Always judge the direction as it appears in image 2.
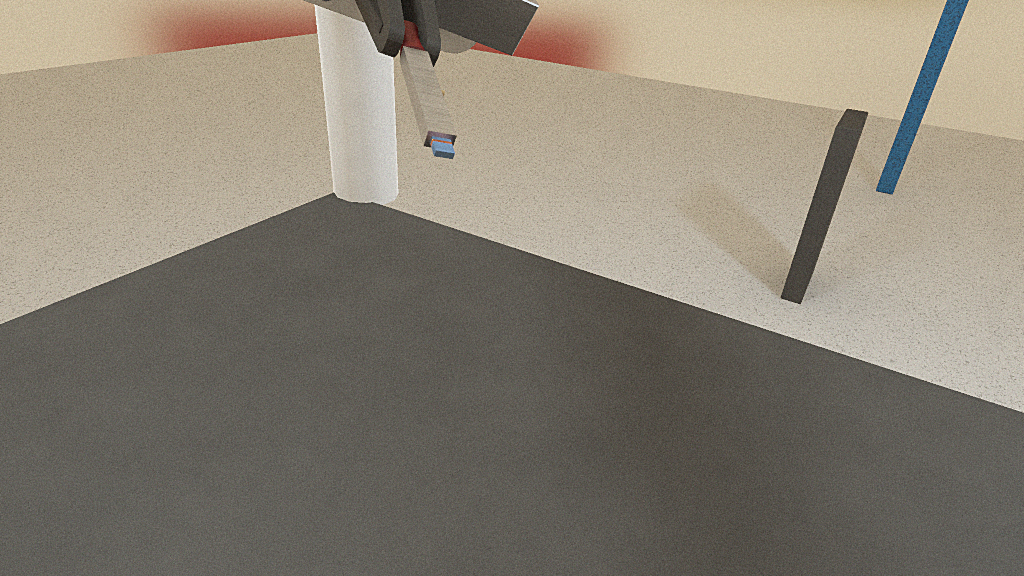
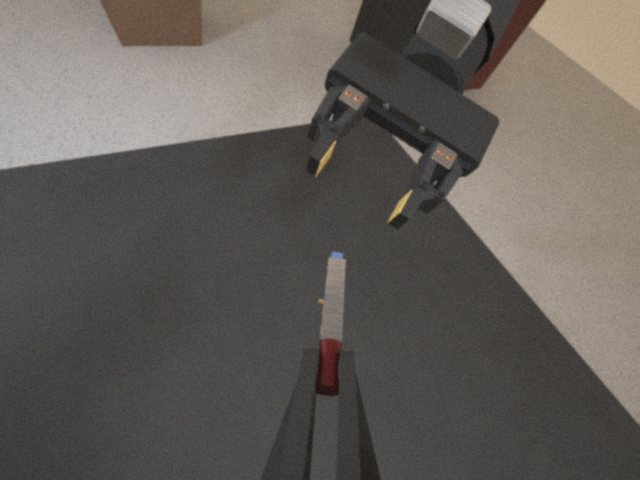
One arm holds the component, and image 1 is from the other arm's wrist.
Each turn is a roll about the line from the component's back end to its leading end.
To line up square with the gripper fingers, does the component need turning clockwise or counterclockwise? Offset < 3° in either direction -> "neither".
Counterclockwise
